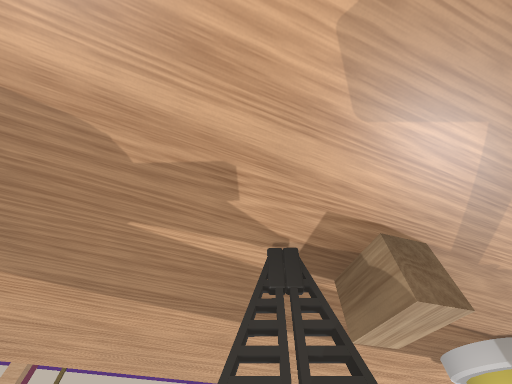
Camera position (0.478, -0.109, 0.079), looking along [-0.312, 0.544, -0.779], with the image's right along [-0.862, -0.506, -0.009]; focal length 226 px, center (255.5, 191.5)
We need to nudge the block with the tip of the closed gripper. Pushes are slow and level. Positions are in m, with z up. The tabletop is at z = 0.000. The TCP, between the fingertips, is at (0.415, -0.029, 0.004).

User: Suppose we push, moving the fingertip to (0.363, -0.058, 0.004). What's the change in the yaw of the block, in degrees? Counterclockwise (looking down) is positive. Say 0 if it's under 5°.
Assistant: -48

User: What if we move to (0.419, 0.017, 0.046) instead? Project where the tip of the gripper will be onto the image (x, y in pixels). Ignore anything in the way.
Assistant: (231, 366)
